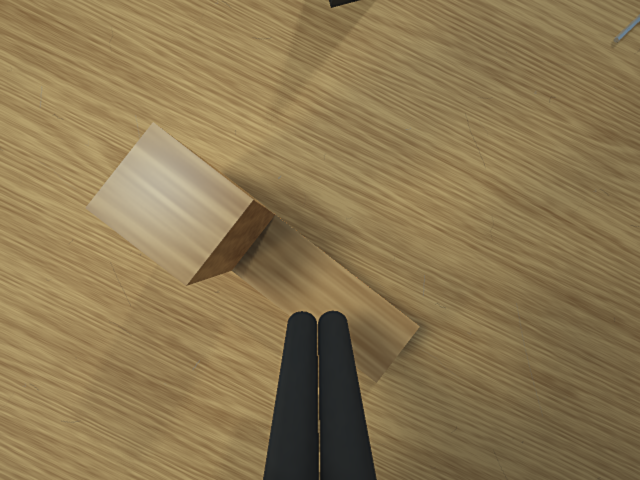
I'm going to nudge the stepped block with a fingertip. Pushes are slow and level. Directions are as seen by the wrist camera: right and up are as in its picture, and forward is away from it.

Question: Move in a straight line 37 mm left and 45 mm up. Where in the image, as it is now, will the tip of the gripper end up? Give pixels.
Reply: (228, 223)

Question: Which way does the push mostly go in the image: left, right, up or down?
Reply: up

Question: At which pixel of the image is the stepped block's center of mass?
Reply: (252, 245)

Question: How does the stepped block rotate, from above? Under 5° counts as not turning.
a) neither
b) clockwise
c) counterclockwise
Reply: a
